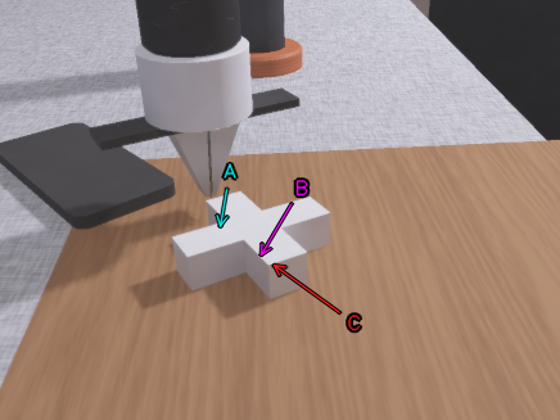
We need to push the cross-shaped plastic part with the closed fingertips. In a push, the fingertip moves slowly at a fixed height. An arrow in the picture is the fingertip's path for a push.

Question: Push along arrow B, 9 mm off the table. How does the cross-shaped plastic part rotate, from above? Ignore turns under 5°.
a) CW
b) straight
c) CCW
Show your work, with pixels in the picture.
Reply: The push goes from (291, 203) to (261, 254).
In the picture, it goes mostly down.
The center of mass is at (254, 240).
The push's line passes right of the center of mass.
Pushing down, right of the center of mass, turns it clockwise.
Answer: a
